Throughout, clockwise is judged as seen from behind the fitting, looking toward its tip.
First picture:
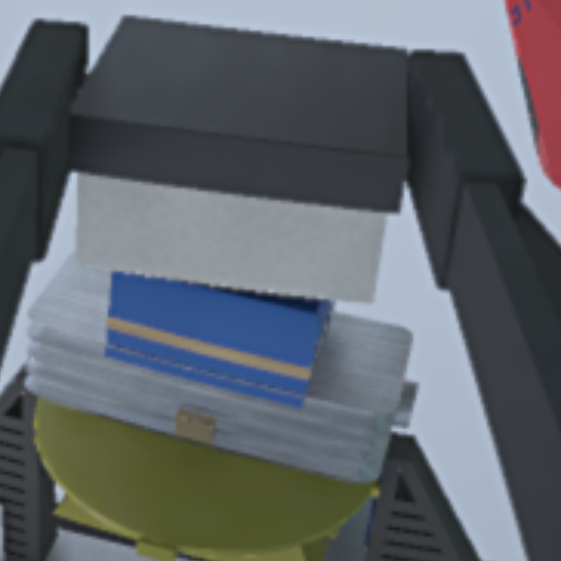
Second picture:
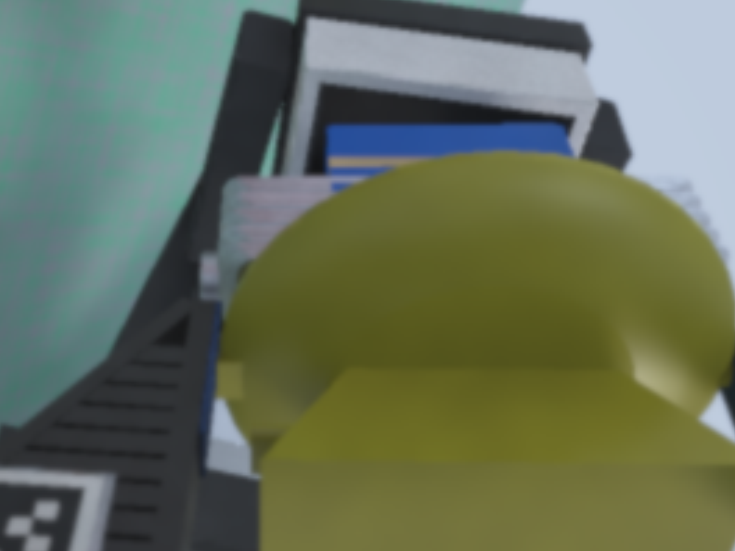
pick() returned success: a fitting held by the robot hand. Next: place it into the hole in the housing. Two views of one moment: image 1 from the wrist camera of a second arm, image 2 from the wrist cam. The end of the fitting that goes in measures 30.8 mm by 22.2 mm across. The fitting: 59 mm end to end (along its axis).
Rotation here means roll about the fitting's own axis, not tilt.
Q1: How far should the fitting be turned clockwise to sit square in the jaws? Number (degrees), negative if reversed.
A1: 2

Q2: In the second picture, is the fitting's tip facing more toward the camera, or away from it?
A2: Away
